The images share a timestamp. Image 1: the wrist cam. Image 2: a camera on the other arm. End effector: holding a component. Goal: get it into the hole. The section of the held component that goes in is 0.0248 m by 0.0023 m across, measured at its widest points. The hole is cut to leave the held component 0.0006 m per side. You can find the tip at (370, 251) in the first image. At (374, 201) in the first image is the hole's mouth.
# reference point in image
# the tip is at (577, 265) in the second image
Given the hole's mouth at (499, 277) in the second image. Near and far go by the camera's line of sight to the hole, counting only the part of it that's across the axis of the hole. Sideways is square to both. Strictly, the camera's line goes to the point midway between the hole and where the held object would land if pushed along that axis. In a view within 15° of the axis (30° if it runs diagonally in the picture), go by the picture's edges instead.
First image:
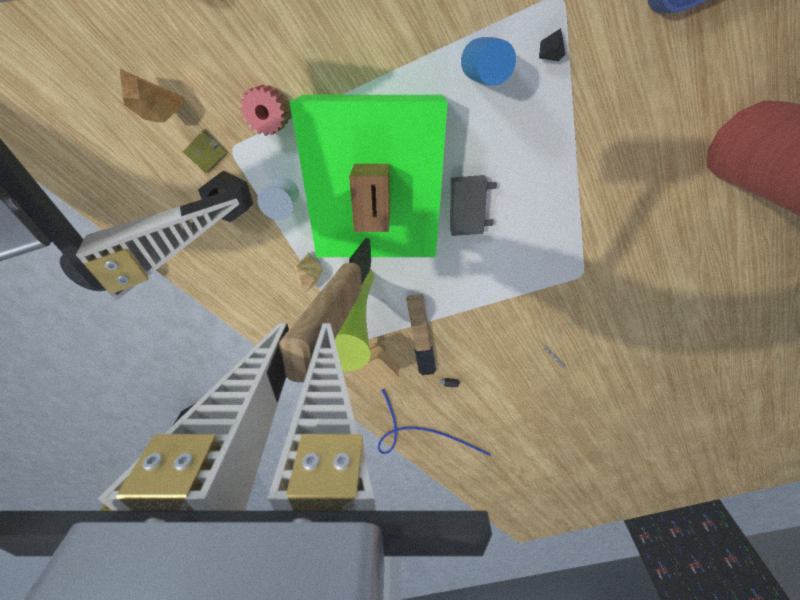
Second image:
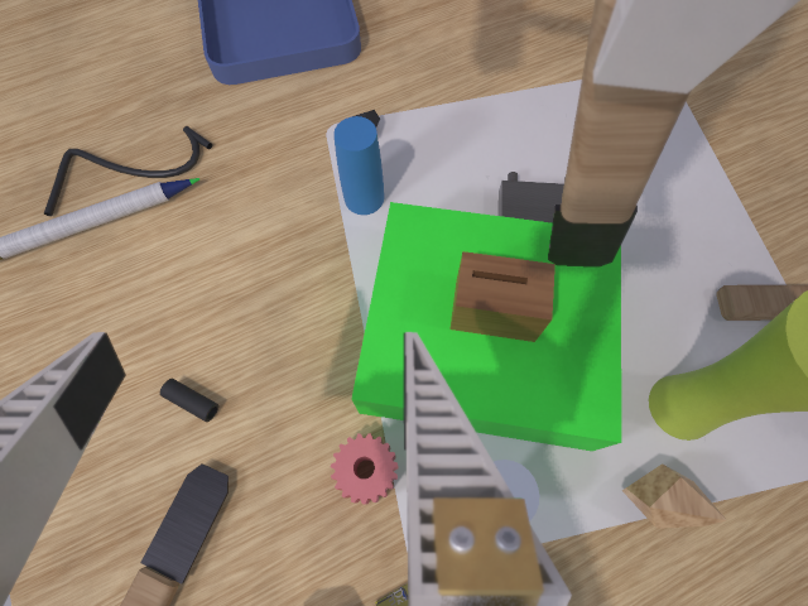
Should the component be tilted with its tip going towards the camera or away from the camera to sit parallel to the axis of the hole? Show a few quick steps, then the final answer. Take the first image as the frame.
Tip at (370, 251)
50 mm back along its center line: (353, 275)
If it were straight, that would be at (364, 289)
The difference has a component of 10.4 px towards the camera
At about 1.29 px/mm, that's 10.4 / 1.29 = 8.1 mm
Its rear end leans asin(8.1 / 50) = 9° that way, so its tip points away from the camera
Answer: towards

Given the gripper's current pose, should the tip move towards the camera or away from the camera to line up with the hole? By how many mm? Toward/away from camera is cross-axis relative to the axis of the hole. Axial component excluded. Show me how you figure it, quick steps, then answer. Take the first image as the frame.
The first image: tip at (370, 251), hole at (374, 201)
The second image: tip at (577, 265), hole at (499, 277)
Let g be the gap along the axis, d the offset away from the first image's camera, and s the offset to the right in the first image
s ≈ 2.8 mm
In the first image it looks 36.2 mm out along the axis: 0.36 g + 0.93 d - 0.01 s = 36.2
In the second image it looks 16.3 mm out along the axis: 0.44 g + 0.06 d + 0.89 s = 16.3
Solving: g = 27.5 mm, d = 28.3 mm
Answer: towards, 28.3 mm

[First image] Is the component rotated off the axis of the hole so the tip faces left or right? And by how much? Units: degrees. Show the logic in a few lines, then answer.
Tip at (370, 251)
50 mm back along its center line: (353, 275)
If it were straight, that would be at (364, 289)
The difference has a component of 12.8 px left
At about 1.58 px/mm, that's 12.8 / 1.58 = 8.1 mm
Its rear end leans asin(8.1 / 50) = 9° that way, so its tip points right
Answer: right, 9°

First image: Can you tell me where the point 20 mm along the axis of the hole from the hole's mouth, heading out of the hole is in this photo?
(372, 211)

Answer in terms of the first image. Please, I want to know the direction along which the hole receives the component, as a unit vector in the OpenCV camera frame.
[0.00, -0.60, 0.80]

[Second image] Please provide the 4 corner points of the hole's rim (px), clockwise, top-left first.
(472, 270), (527, 277), (527, 284), (472, 276)

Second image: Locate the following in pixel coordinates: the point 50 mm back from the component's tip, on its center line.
(593, 213)

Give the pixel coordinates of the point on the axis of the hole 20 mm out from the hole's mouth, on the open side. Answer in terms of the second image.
(507, 258)

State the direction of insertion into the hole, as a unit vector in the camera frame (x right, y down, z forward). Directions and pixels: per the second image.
[0.02, 0.38, 0.93]

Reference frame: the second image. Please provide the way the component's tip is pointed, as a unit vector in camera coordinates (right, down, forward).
[0.22, 0.28, 0.93]

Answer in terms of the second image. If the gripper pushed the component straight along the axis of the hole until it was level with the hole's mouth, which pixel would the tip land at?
(559, 290)

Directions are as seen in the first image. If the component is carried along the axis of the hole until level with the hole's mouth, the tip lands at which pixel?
(372, 234)

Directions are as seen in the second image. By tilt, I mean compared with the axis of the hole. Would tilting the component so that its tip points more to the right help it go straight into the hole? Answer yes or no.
no

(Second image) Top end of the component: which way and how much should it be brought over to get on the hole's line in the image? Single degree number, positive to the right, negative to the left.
7°
